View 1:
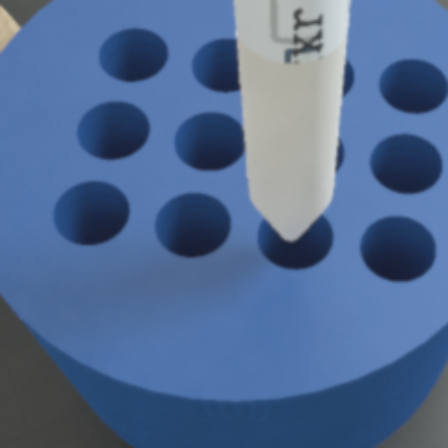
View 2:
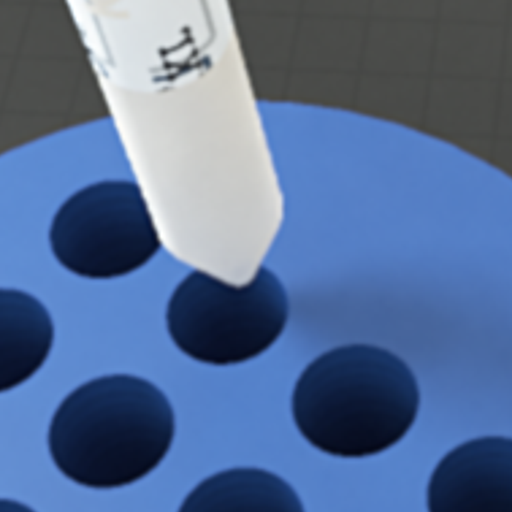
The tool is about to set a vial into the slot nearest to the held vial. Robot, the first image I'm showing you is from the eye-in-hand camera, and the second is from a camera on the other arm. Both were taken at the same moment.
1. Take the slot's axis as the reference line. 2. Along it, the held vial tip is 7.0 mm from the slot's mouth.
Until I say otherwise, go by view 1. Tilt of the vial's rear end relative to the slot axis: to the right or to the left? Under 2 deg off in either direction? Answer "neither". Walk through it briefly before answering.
Tip at (290, 232)
50 mm back along its center line: (291, 59)
If it were straight, that would be at (288, 68)
The difference has a component of 3.5 px to the right
At about 5.93 px/mm, that's 3.5 / 5.93 = 0.6 mm
Its rear end leans asin(0.6 / 50) = 1° that way, so its tip points to the left
=> neither
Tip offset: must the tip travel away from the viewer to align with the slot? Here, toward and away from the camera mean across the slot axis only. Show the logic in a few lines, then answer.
View 1: tip at (290, 232), slot at (295, 236)
View 2: tip at (239, 272), slot at (227, 311)
Let g be the gap along the axis, d the offset away from view 1's camera, and s the offset to the right in view 1
s ≈ -1.1 mm
In view 1 it looks 0.9 mm out along the axis: 0.54 g + 0.84 d = 0.9
In view 2 it looks 5.0 mm out along the axis: 0.54 g - 0.57 d + 0.62 s = 5.0
Solving: g = 6.9 mm, d = -3.4 mm
=> yes
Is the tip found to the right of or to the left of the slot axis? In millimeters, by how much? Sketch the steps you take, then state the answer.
Tip at (290, 232), slot at (295, 236)
Gap along the axis ≈ 7.0 mm
Pushed straight in, it lands at (290, 248)
Its miss has a component of 4.6 px to the left
Scale that way ≈ 4.14 px/mm
Offset = 4.6 / 4.14 = 1.1 mm
=> left, 1.1 mm
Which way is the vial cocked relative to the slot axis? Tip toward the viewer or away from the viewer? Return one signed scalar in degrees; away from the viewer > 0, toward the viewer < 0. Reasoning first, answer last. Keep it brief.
Tip at (290, 232)
50 mm back along its center line: (291, 59)
If it were straight, that would be at (288, 68)
The difference has a component of 9.7 px away from the viewer
At about 4.63 px/mm, that's 9.7 / 4.63 = 2.1 mm
Its rear end leans asin(2.1 / 50) = 2° that way, so its tip points toward the viewer
=> -2
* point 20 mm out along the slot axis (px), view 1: (295, 186)
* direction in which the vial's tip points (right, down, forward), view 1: [-0.03, 0.38, 0.92]
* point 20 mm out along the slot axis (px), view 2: (207, 236)
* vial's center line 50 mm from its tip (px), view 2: (172, 69)
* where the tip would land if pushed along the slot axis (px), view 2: (246, 297)
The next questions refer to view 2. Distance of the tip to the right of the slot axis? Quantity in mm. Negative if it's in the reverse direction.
+3.2
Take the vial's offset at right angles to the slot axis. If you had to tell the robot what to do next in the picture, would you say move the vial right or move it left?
I'd say move it left.
